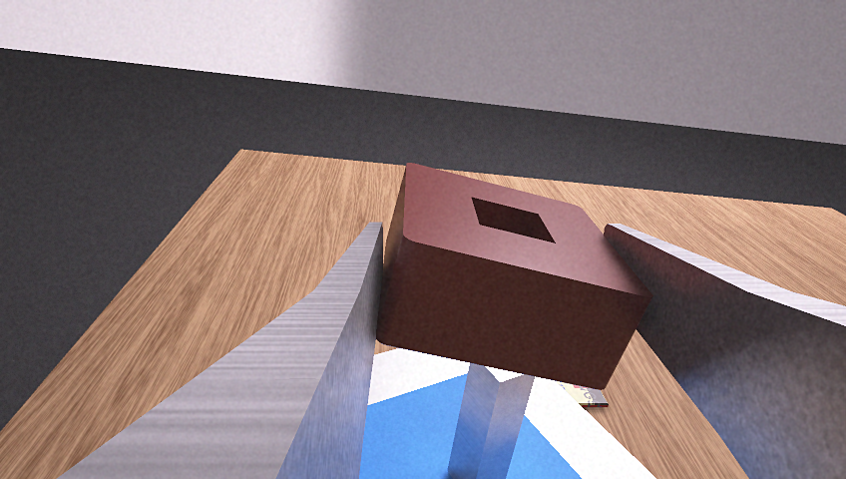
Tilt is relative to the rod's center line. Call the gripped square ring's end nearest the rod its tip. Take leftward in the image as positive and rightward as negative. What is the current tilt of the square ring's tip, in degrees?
7.1°
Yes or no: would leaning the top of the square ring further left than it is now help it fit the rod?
yes
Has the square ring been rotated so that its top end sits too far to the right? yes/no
yes
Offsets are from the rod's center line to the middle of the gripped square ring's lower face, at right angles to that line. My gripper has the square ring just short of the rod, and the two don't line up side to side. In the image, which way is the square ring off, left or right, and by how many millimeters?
Left, 9 mm
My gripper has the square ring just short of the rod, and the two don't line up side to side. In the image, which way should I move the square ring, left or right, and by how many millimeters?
Right, 9 mm
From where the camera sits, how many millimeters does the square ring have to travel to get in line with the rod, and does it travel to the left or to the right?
9 mm, to the right
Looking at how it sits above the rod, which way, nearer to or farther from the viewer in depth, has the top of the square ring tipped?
Away from the viewer
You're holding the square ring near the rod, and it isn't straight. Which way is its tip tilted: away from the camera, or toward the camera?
toward
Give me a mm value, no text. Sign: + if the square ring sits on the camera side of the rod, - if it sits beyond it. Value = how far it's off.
16
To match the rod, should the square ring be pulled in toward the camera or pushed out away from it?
Pushed out
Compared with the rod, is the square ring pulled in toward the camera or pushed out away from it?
Pulled in
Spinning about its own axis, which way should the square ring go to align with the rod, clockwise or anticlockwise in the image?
It should go anticlockwise.
